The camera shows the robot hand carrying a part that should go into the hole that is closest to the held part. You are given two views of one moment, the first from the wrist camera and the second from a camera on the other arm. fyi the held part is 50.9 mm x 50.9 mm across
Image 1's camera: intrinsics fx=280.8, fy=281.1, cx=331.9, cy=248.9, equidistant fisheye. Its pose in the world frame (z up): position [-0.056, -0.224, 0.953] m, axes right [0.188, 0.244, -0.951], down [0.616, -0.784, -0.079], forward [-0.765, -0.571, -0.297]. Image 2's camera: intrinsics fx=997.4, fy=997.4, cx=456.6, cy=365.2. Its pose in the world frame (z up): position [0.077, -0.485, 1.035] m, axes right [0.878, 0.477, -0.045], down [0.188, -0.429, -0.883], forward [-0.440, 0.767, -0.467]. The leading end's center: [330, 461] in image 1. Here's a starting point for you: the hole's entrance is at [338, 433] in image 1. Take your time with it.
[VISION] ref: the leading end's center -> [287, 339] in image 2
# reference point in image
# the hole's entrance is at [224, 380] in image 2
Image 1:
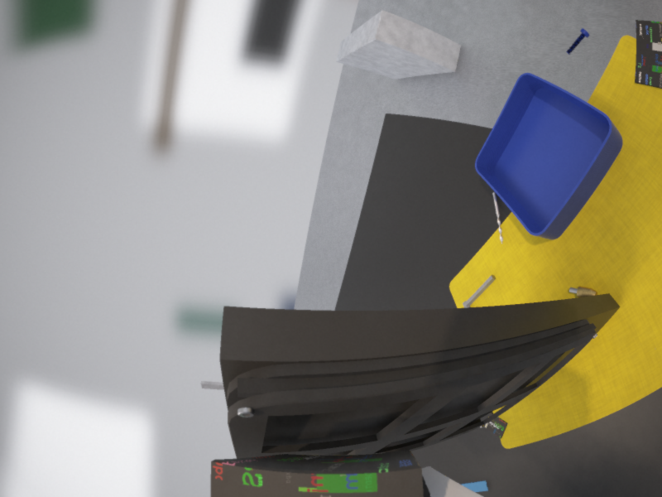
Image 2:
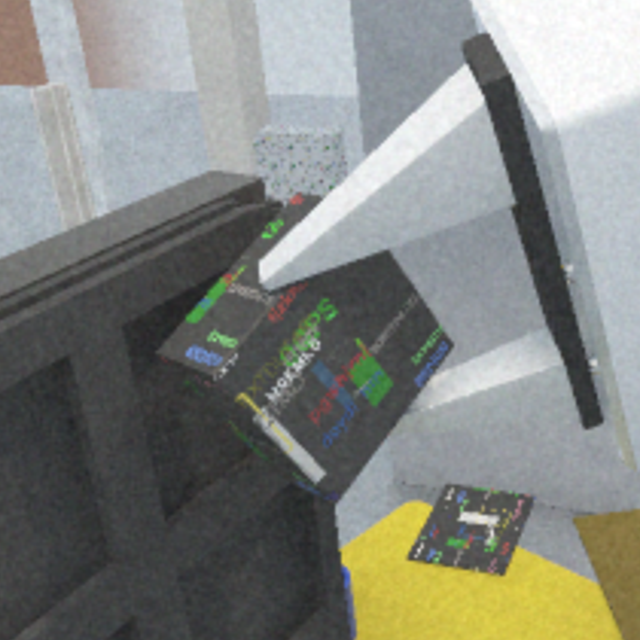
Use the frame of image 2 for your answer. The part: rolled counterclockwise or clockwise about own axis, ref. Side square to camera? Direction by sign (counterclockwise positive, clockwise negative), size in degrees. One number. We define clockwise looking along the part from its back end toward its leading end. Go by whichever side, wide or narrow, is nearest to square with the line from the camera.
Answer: -26
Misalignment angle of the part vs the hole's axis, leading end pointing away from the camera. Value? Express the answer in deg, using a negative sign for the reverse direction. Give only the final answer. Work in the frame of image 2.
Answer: +16
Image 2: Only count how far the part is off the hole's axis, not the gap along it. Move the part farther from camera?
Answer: No
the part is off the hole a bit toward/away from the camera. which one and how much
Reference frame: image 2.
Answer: away, 5 mm
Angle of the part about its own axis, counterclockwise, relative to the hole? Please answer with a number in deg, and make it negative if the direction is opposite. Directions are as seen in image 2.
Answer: +28
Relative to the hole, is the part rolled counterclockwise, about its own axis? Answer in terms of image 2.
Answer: yes
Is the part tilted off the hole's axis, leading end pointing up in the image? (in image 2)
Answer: yes
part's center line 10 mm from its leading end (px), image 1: [331, 490]
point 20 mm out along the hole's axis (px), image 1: [350, 484]
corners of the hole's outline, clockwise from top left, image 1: [268, 415], [437, 395], [377, 440], [261, 453]
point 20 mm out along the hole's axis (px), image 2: [289, 397]
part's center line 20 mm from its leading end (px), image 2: [339, 356]
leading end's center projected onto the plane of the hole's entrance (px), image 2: [249, 331]
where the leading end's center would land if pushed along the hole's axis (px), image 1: [323, 427]
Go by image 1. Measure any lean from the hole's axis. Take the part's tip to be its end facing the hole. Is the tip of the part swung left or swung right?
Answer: It's swung right.
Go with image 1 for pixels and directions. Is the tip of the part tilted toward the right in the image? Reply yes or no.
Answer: yes
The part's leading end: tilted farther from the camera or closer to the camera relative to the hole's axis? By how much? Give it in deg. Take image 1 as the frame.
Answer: closer, 13 degrees
